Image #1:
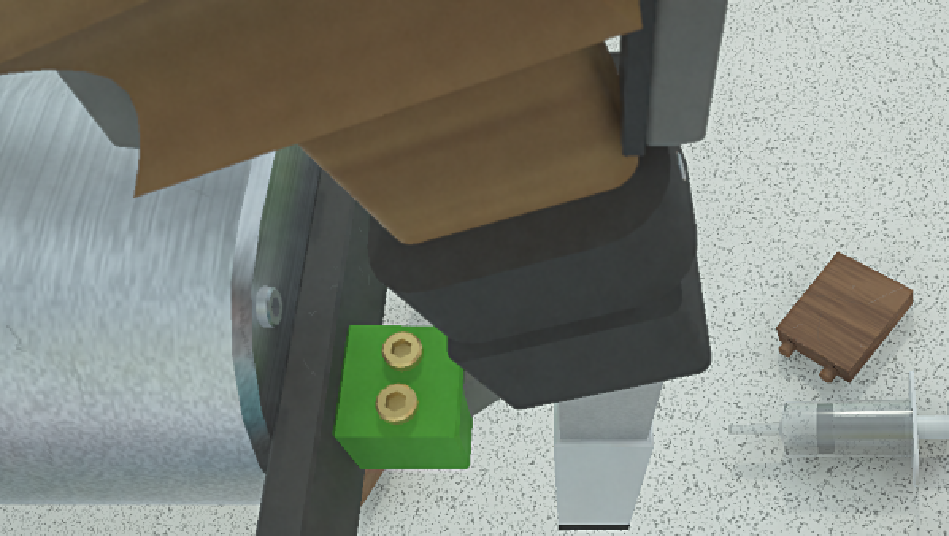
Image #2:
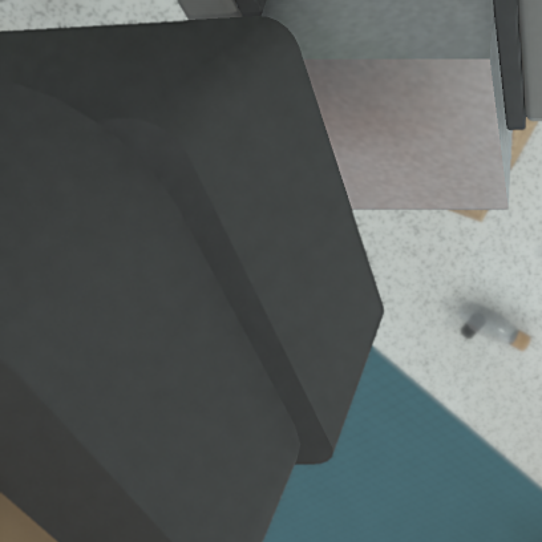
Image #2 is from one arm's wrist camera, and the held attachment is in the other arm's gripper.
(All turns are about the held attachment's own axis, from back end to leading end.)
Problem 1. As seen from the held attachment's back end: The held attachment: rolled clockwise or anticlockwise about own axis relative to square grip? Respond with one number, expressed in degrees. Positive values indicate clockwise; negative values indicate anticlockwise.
-4
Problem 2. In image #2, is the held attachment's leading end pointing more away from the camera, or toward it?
Away
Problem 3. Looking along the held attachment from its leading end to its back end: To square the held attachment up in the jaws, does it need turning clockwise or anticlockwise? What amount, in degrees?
Anticlockwise, 4°
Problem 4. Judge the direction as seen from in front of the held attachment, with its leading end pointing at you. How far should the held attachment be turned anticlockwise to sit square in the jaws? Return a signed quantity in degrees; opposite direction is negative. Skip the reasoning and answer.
+4
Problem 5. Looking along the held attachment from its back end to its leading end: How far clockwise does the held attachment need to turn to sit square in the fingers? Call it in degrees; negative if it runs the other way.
+4
